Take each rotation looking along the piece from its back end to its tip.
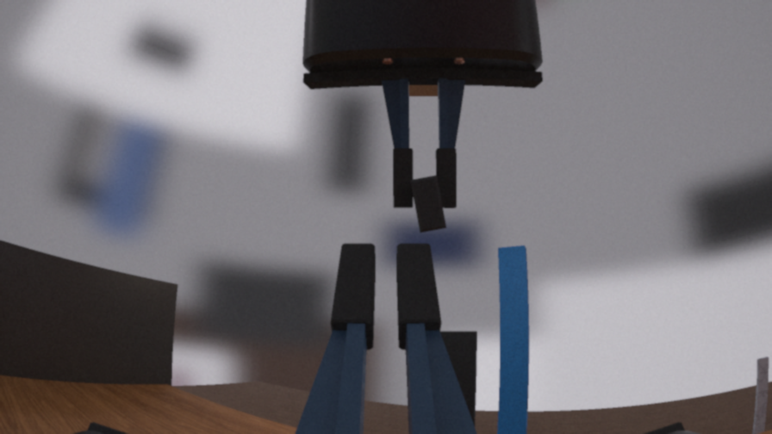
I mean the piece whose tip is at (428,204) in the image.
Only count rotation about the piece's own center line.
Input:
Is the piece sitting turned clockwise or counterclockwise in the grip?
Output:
Clockwise
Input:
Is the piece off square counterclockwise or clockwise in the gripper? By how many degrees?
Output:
Clockwise, 11 degrees
